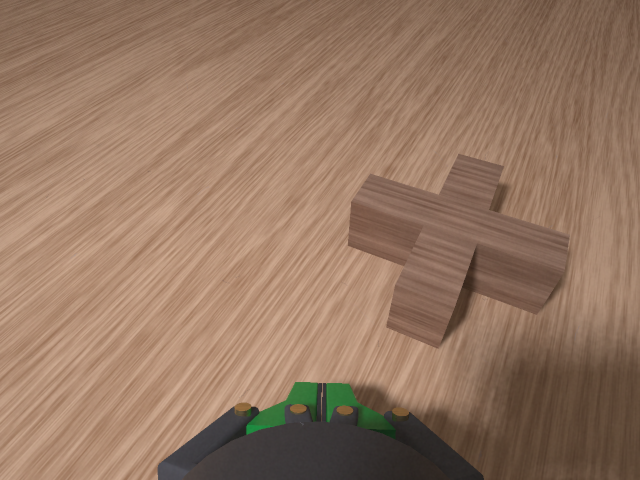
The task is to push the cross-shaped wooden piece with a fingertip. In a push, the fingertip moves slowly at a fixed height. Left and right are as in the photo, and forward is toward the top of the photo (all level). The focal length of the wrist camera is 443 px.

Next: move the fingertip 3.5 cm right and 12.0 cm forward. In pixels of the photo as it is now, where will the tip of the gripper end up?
(389, 180)

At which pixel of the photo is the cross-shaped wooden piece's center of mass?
(449, 240)

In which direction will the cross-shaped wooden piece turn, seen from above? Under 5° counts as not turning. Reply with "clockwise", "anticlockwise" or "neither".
clockwise

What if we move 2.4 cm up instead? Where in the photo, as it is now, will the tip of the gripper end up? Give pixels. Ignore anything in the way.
(322, 378)
